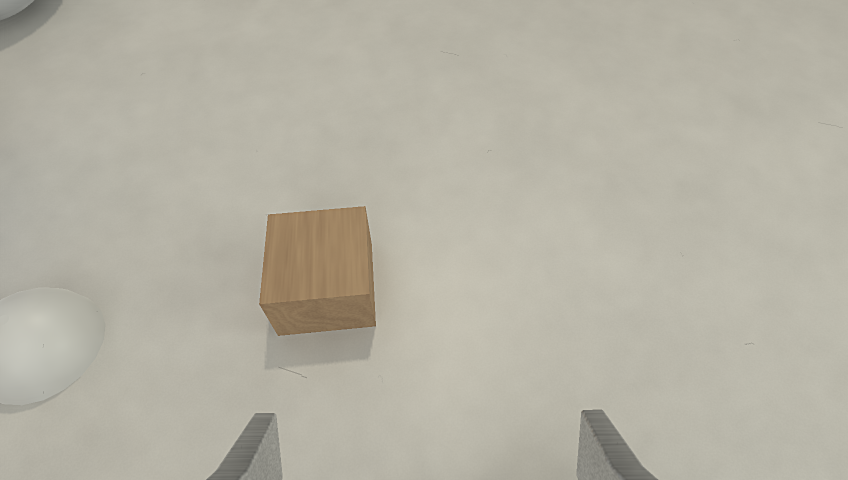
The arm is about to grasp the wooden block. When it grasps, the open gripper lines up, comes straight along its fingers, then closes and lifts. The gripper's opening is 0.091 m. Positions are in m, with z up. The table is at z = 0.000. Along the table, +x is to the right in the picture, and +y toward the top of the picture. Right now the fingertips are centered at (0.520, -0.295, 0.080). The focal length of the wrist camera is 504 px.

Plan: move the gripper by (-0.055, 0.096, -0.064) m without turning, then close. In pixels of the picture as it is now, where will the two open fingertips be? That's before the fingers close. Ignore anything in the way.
(234, 280) and (409, 279)

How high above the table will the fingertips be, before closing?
0.016 m

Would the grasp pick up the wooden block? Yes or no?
Yes

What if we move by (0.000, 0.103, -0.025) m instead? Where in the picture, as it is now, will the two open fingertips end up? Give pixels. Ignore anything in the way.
(329, 224) and (526, 222)

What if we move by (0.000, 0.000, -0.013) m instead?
(289, 456) and (568, 454)
